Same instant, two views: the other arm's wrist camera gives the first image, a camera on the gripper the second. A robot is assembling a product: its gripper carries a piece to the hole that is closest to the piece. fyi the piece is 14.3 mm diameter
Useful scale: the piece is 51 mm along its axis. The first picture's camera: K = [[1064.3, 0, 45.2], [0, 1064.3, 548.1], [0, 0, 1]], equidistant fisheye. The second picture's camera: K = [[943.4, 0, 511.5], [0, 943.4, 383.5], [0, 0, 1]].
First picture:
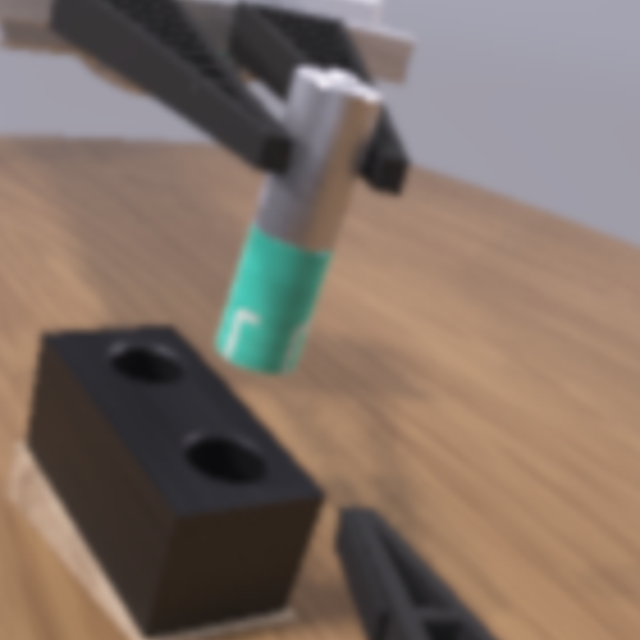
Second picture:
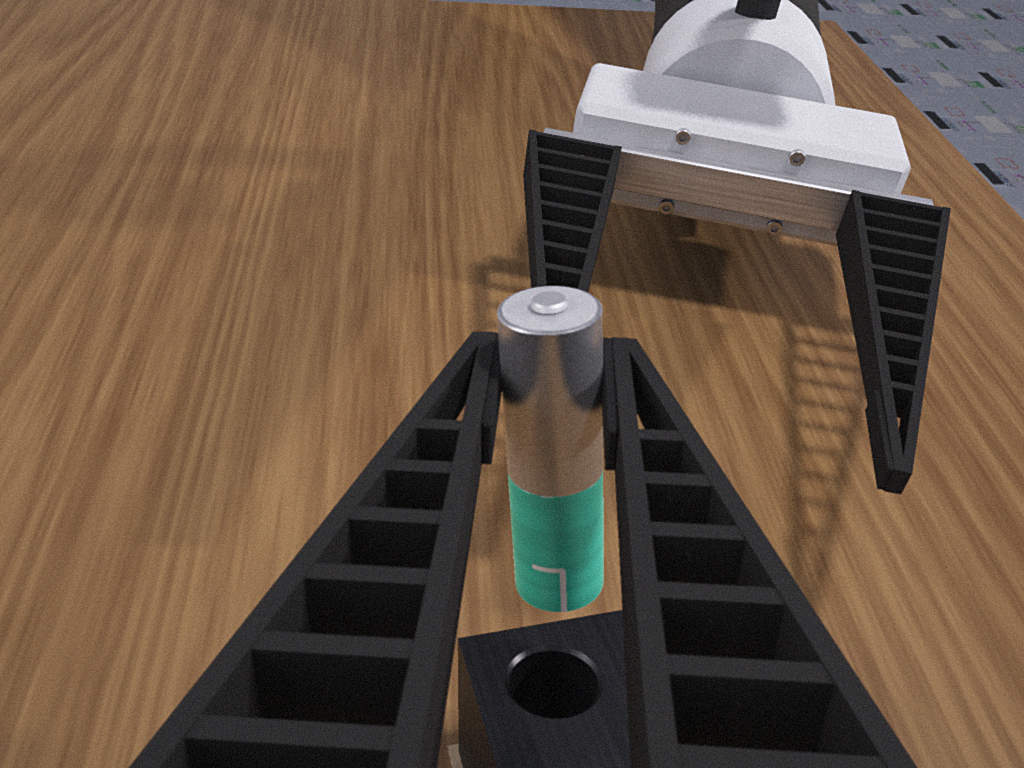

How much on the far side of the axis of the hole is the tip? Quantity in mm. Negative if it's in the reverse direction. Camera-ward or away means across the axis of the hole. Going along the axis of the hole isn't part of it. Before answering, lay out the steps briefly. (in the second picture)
The second picture: tip at [559, 582], hole at [553, 680]
The first picture: tip at [255, 356], hole at [227, 457]
Let g be the gap along the axis, d the offset away from the second picture's camera, and s the offset to the right in the second picture
s ≈ 0.0 mm
In the second picture it looks 15.3 mm out along the axis: 0.7 g + 0.71 d = 15.3
In the first picture it looks 18.2 mm out along the axis: 0.85 g - 0.51 d - 0.17 s = 18.2
Solving: g = 21.6 mm, d = 0.3 mm
=> 0.3
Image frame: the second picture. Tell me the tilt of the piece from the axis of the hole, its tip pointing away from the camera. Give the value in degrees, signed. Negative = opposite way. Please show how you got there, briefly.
If it were straight, the piece would be seen about 50° from end-on
It's seen about 47° from end-on
Its rear end leans 50 - 47 = 3° towards the camera, so its tip points away from the camera
=> 3
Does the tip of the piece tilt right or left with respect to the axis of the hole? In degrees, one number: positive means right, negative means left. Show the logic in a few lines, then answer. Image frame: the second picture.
Tip at [559, 582]
50 mm back along its center line: [549, 307]
If it were straight, that would be at [575, 298]
The difference has a component of 25.3 px left
At about 7.35 px/mm, that's 25.3 / 7.35 = 3.4 mm
Its rear end leans asin(3.4 / 50) = 4° that way, so its tip points right
=> 4
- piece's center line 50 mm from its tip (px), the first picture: [340, 82]
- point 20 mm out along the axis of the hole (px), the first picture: [252, 364]
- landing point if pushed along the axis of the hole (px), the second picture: [553, 679]
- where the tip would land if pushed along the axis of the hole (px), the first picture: [227, 458]
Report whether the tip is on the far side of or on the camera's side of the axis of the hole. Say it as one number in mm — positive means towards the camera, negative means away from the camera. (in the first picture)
0.2
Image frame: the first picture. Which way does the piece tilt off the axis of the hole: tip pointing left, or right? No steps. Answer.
left
